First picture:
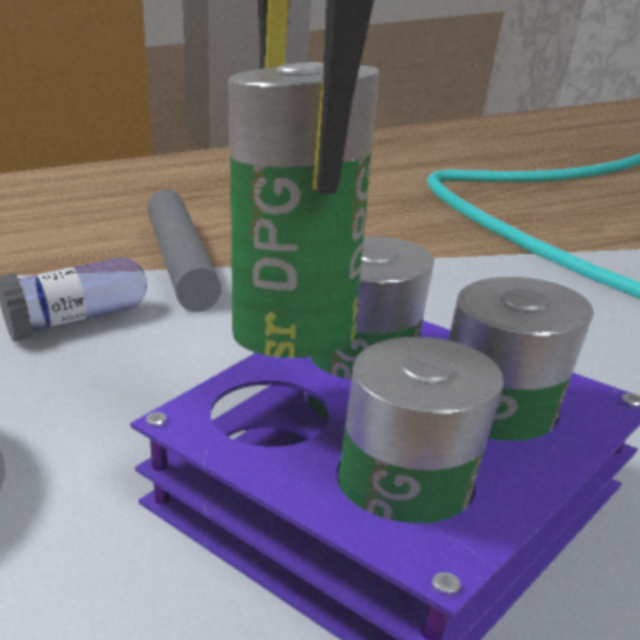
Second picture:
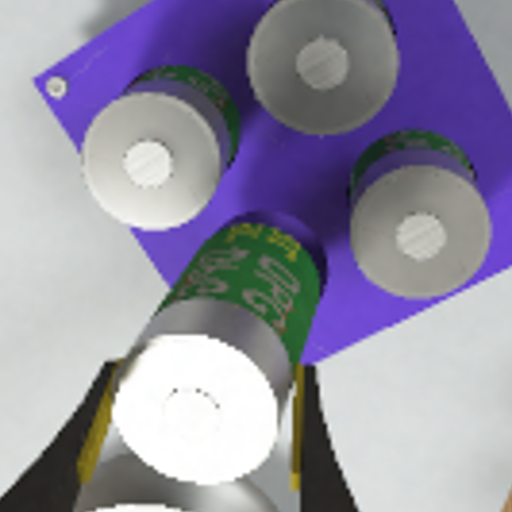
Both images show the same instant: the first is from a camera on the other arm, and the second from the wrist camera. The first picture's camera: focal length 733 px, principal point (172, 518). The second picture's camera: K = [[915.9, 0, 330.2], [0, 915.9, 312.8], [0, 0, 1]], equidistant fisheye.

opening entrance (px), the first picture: (269, 411)
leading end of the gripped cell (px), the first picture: (293, 333)
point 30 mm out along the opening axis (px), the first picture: (274, 316)
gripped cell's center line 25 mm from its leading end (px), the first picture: (296, 238)
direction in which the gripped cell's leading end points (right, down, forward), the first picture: [0.06, 0.80, 0.60]
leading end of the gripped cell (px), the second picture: (254, 286)
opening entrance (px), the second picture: (265, 270)
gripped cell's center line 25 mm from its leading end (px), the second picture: (232, 329)
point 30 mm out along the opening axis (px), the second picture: (253, 317)
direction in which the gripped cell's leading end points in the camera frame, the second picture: [0.12, -0.41, 0.90]
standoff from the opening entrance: 24 mm
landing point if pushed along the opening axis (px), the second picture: (263, 250)
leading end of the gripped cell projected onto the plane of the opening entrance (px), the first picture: (288, 407)

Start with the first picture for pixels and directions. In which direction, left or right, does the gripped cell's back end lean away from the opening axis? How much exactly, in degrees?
1° left

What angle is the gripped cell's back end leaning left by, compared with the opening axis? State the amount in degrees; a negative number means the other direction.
+1

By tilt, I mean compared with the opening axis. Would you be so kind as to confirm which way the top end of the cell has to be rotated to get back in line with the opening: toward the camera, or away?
Toward

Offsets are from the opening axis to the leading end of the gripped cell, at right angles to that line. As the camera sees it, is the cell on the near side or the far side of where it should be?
the far side

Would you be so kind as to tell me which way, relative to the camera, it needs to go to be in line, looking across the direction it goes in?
Toward the camera

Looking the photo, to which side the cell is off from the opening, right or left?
Right
